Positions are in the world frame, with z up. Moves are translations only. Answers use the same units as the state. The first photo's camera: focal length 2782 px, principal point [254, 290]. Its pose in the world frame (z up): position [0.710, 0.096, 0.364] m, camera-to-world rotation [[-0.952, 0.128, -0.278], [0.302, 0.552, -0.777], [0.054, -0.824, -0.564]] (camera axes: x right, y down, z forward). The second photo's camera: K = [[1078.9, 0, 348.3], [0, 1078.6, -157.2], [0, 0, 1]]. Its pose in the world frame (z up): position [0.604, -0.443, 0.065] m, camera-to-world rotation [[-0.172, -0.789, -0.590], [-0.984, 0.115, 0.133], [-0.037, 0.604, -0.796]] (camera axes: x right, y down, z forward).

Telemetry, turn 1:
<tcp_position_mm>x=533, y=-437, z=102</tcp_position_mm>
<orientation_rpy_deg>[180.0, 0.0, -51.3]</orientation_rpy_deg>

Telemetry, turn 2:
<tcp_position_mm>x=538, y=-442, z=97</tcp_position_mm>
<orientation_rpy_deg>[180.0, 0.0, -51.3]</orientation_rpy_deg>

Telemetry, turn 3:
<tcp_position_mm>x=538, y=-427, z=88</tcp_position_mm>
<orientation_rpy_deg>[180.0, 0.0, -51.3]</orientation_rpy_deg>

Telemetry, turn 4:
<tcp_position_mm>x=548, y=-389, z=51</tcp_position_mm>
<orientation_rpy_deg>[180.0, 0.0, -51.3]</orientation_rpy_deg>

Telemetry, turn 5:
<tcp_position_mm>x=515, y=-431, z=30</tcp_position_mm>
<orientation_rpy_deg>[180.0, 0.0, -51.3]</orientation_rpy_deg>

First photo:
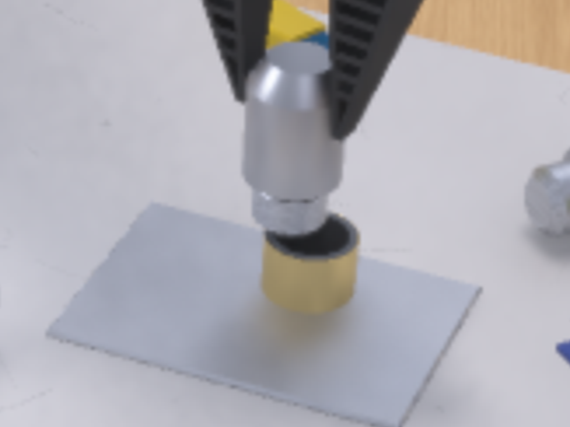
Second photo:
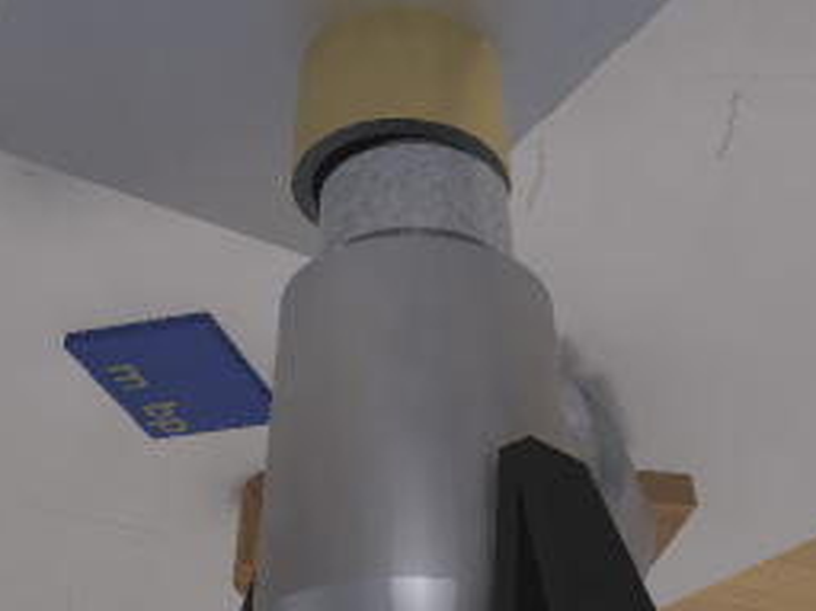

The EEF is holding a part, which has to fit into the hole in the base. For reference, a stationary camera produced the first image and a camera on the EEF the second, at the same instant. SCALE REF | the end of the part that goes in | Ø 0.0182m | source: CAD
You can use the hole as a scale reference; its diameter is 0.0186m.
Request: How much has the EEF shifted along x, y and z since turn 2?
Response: x=-23, y=11, z=-67
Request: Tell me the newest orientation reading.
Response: [180.0, 0.0, -51.3]
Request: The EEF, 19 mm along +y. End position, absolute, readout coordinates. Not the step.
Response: x=515, y=-412, z=30
